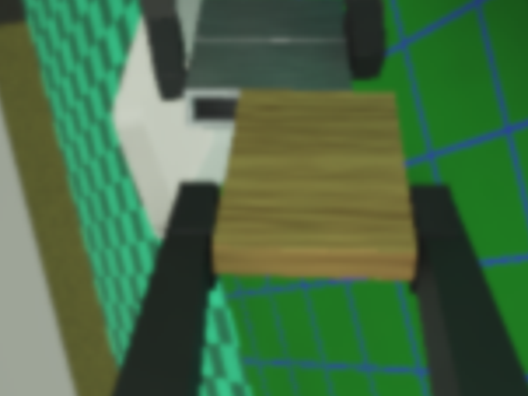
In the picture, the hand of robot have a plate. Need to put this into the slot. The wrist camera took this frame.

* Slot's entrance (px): x=268, y=111
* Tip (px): x=316, y=102
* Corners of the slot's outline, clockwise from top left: x=193, y=97, x=344, y=100, x=342, y=125, x=194, y=121
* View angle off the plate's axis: 27°
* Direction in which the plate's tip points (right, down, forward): [0.05, -0.62, 0.78]
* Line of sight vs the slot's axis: 31°
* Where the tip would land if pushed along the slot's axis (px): x=315, y=94
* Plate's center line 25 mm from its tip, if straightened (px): x=319, y=167
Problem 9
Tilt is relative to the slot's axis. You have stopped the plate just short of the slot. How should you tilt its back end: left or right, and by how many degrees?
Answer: Right, 2°
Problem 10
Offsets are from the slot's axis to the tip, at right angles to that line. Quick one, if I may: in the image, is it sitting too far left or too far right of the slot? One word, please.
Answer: right
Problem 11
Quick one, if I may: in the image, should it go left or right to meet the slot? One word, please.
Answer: left
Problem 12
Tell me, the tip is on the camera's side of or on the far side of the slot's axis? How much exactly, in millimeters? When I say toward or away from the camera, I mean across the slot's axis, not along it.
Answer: 4.2 mm to the camera's side
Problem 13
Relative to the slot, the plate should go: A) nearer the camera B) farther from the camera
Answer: B
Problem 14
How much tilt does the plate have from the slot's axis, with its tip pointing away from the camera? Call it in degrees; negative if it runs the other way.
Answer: +4
